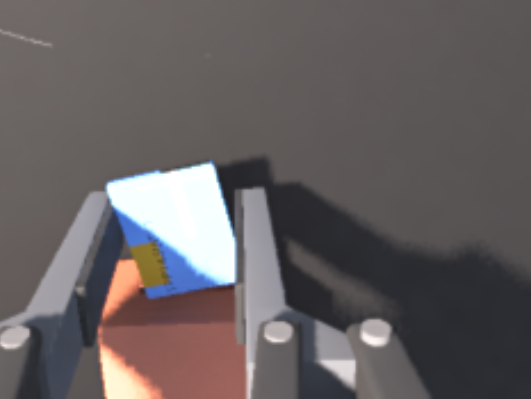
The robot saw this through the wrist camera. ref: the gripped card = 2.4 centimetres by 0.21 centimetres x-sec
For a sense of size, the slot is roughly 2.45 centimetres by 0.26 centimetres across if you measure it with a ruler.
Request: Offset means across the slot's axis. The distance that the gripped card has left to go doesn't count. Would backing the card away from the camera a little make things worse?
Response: No
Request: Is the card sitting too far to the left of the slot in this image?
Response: No
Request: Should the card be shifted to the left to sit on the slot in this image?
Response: Yes
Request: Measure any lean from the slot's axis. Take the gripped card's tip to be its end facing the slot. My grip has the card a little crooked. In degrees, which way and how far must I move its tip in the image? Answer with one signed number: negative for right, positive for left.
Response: 12°
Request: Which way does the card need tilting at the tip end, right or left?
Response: Left
